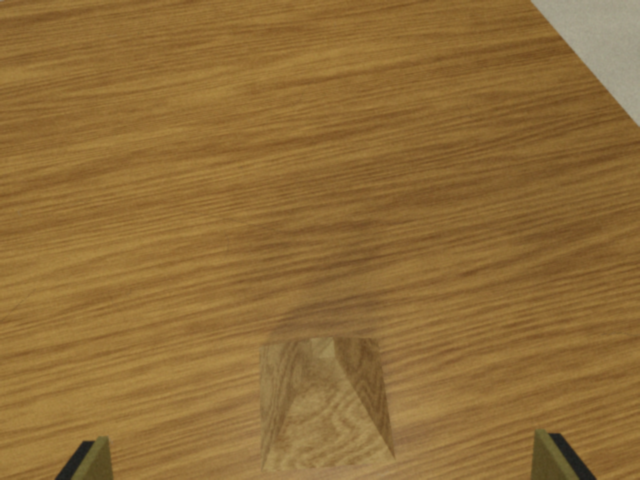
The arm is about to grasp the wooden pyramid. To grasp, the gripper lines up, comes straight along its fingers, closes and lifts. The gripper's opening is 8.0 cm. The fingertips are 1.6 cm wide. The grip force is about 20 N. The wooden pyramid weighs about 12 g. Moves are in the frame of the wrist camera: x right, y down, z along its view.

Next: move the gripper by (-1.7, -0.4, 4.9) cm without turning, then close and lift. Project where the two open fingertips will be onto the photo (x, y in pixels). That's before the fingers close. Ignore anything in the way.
(115, 383) and (402, 378)

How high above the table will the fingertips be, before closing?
1.1 cm

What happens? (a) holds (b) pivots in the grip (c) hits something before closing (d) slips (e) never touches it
a

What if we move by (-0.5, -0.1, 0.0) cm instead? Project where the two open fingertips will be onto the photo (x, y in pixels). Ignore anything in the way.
(87, 467) and (504, 460)

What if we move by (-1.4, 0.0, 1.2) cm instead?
(69, 447) and (443, 441)

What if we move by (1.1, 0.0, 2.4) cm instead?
(196, 429) and (537, 423)
